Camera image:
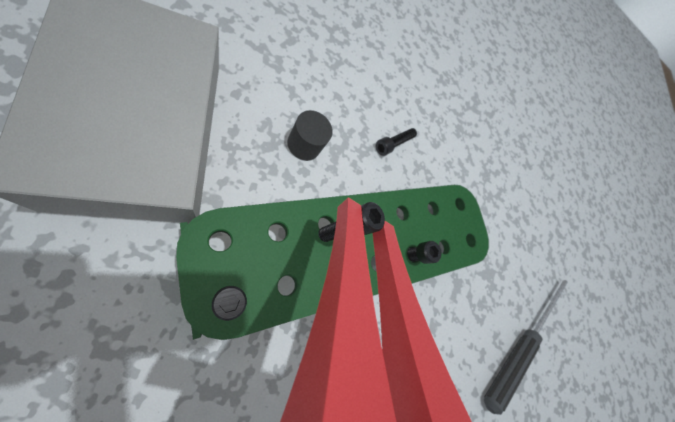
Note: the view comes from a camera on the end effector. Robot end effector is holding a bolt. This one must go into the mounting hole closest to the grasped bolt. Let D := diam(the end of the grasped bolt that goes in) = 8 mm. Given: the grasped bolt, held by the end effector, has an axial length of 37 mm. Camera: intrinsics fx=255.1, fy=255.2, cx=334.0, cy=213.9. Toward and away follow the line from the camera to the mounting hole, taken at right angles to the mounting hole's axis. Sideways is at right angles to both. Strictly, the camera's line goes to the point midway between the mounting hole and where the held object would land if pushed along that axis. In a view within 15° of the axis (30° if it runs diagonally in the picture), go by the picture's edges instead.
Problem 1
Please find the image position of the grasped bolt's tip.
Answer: (324, 234)

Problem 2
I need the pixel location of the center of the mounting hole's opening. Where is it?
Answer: (326, 224)

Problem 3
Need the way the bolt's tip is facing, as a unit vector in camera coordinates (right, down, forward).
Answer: [-0.58, 0.26, 0.77]

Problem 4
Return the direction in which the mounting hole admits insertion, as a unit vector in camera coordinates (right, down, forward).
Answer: [-0.40, 0.23, 0.89]

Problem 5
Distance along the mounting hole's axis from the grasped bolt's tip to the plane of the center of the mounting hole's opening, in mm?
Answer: 4.1 mm

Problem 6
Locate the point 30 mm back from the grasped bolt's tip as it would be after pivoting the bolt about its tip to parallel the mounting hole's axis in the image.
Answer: (351, 222)

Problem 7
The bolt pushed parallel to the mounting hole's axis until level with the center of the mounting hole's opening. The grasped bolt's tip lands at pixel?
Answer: (321, 235)

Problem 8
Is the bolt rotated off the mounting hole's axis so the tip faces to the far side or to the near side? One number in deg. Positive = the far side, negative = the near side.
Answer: -11.9

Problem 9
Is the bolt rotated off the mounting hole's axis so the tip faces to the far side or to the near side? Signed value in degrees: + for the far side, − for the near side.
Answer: -11.9

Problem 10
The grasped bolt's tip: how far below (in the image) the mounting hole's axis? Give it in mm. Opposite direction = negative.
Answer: 4.2

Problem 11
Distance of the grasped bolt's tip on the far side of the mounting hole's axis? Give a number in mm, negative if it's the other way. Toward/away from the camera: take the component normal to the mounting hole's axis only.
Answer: -5.7

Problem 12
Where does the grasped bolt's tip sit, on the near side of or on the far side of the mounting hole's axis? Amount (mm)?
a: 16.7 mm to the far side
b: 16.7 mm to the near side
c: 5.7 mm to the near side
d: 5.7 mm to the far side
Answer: c
